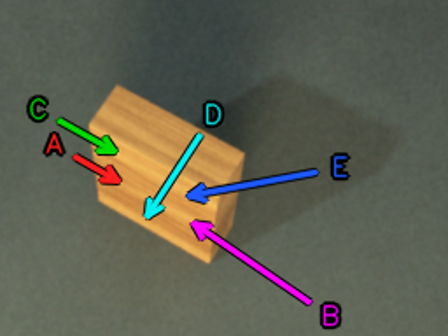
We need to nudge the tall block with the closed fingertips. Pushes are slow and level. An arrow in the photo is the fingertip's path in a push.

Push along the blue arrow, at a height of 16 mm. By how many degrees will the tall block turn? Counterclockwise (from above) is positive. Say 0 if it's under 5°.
-16
